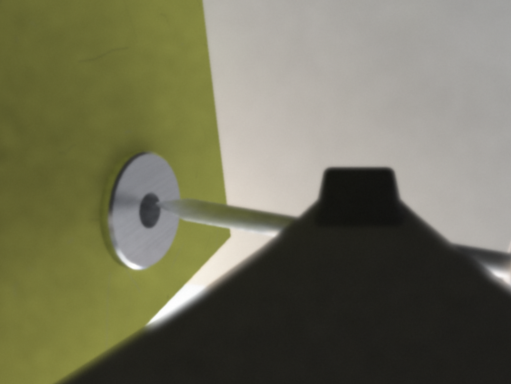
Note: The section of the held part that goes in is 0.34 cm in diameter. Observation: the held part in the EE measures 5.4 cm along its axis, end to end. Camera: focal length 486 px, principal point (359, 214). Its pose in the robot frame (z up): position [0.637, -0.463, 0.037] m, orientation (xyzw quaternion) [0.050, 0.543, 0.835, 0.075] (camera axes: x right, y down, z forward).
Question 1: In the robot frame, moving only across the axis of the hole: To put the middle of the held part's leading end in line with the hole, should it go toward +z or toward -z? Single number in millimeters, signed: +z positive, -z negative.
1
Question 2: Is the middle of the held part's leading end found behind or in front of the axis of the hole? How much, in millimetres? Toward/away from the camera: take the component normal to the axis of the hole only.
0 mm
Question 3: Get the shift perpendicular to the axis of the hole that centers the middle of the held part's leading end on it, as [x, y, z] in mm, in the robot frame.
[0.0, -0.1, 1.2]
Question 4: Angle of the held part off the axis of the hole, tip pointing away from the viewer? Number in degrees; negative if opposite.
0
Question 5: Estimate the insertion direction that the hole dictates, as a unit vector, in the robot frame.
[1.00, 0.00, 0.00]
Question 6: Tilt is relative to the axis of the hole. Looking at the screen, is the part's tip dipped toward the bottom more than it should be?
No
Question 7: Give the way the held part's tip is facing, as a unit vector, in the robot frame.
[1.00, 0.04, -0.08]
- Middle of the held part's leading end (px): (156, 203)
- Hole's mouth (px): (150, 210)
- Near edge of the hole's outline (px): (139, 209)
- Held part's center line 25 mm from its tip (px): (313, 231)
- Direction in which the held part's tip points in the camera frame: [-0.97, -0.16, 0.16]
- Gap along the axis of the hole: 1 mm
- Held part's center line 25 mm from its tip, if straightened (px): (314, 215)
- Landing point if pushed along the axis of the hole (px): (149, 203)
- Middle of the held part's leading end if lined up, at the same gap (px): (157, 211)
